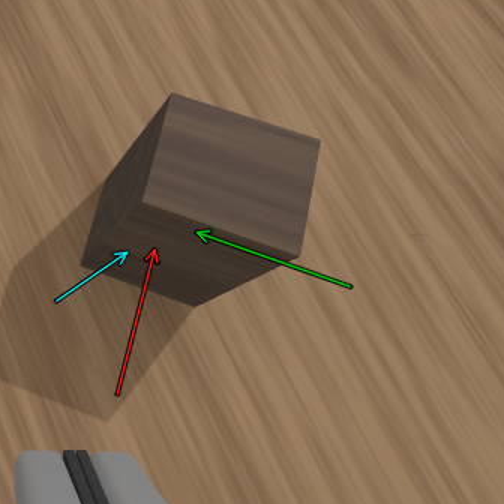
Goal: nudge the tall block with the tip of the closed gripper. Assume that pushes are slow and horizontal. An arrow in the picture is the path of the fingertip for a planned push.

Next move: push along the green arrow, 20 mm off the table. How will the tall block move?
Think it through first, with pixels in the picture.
The push goes from (350, 286) to (197, 232).
In the picture, it goes mostly left.
The center of mass is at (184, 211). Projected to the push's height, it's at (170, 223).
The push's line passes through the center of mass.
Pushing left, through the center of mass, slides it with almost no turn.
Answer: It slides along with almost no turn.
